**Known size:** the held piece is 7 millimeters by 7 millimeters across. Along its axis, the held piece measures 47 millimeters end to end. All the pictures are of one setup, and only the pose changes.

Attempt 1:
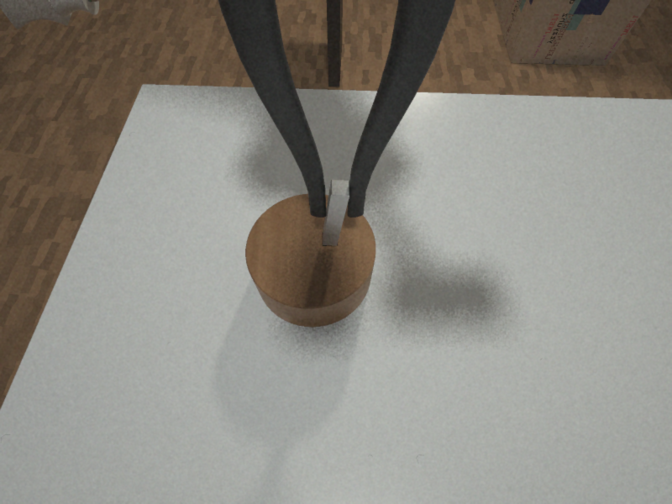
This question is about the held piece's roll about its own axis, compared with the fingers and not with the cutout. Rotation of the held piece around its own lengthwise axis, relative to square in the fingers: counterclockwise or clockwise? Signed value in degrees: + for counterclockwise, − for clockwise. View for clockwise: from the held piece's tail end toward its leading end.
-0.2

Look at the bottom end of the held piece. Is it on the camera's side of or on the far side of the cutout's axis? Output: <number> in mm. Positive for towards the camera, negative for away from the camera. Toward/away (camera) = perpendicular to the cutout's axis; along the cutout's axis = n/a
+2.3
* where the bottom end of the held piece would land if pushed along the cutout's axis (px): [329, 242]

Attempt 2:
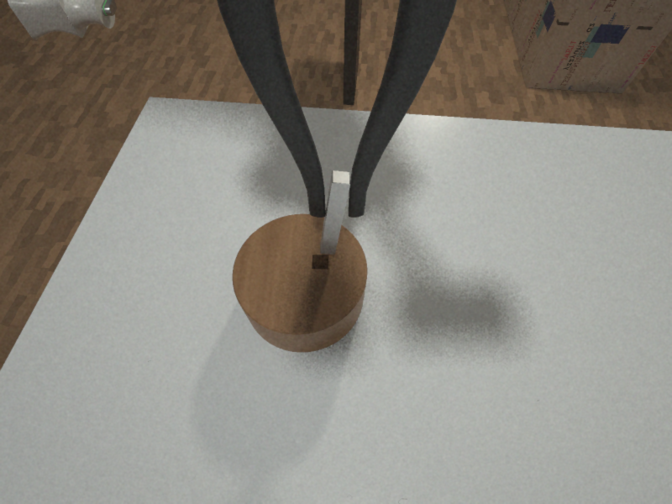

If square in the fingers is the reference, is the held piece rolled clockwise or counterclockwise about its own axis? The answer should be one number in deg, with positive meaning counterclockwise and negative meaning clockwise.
+0.4

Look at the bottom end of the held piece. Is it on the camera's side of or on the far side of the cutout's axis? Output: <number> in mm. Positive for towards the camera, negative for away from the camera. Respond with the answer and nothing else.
-4.6
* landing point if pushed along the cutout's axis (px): [327, 253]

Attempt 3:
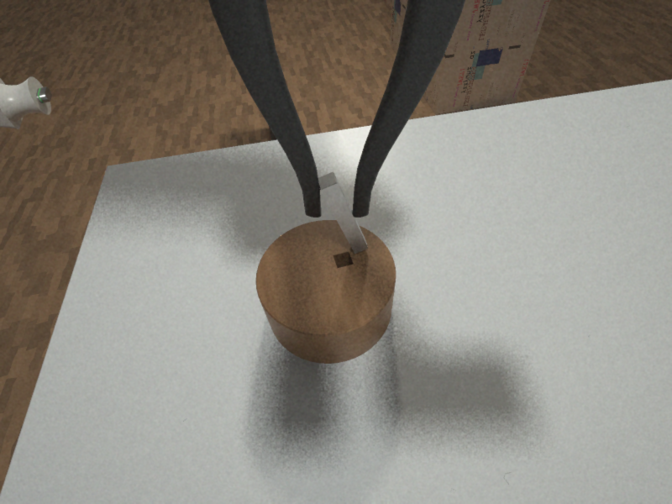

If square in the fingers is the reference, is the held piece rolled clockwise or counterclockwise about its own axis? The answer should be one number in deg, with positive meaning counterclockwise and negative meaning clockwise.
+13.5

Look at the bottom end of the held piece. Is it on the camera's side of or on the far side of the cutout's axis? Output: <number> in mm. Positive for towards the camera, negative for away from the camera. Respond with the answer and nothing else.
-7.1
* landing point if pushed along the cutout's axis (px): [359, 247]

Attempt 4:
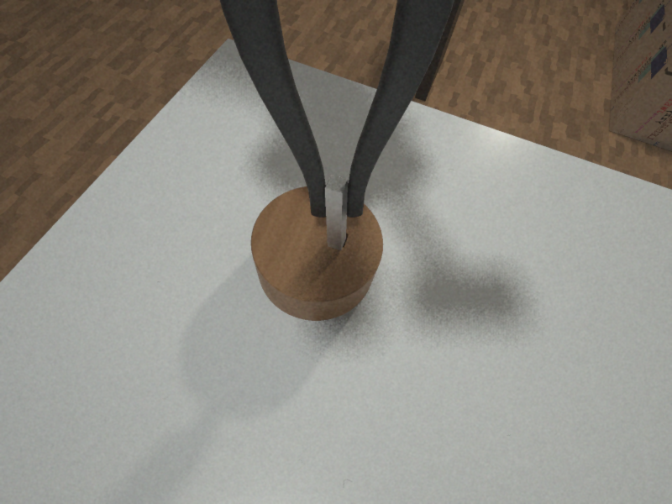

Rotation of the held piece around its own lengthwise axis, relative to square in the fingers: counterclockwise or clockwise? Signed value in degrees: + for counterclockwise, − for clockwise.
-19.8

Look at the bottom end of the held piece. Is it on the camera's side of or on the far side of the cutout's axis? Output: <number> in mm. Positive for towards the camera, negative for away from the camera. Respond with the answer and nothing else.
+2.9
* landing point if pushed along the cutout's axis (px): [336, 243]
